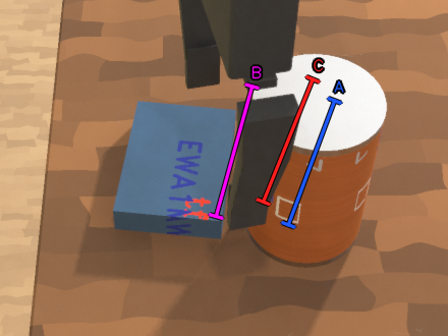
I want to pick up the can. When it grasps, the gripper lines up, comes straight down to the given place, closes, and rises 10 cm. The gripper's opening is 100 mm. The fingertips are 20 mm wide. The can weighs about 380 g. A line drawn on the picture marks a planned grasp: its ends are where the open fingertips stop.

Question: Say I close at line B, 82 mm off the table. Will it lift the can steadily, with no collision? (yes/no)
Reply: no
